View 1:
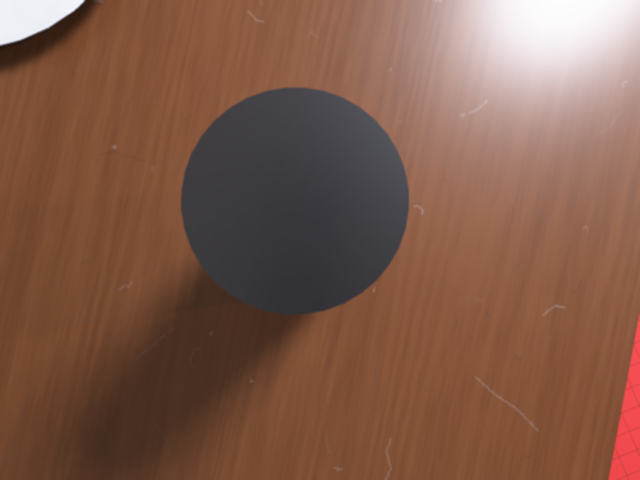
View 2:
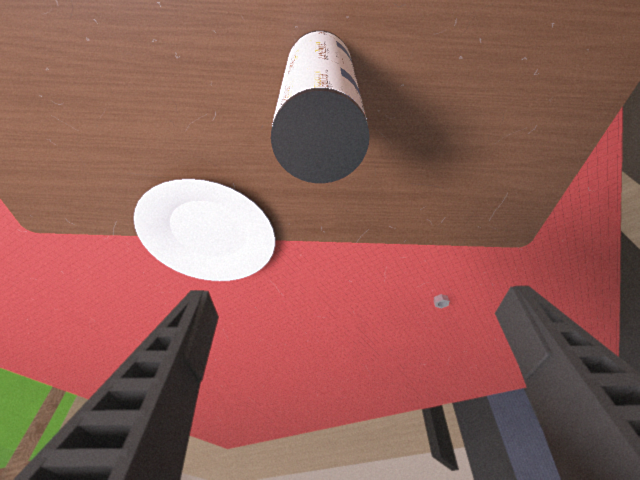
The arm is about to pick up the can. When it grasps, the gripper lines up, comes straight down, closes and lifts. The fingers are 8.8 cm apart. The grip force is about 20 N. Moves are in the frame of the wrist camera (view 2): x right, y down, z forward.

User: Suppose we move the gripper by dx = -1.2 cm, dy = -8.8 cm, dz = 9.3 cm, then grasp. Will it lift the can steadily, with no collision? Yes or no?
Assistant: Yes

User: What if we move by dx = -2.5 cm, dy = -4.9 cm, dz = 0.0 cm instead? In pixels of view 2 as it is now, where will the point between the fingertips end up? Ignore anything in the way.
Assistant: [276, 141]

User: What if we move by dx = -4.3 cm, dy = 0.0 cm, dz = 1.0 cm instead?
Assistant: [226, 296]

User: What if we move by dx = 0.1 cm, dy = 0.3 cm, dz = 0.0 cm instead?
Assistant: [359, 310]

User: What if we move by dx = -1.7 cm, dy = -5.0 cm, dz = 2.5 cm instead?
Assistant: [304, 159]

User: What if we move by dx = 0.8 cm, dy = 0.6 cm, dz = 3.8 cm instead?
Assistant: [365, 297]

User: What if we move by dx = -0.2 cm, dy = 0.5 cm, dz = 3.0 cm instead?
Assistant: [344, 300]

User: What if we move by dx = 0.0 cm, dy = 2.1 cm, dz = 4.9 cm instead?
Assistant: [345, 328]

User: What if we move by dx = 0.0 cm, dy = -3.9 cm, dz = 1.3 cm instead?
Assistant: [352, 182]
